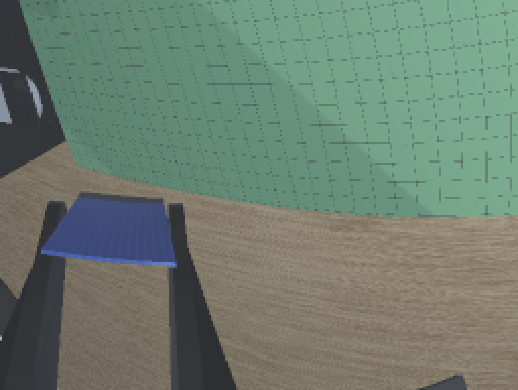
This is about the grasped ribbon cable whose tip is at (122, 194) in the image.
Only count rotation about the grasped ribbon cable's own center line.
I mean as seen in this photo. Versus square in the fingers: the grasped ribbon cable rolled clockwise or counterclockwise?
Clockwise
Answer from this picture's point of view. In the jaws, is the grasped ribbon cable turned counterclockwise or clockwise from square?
Clockwise
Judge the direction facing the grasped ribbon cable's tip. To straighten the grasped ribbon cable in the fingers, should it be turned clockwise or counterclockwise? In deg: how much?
4° clockwise
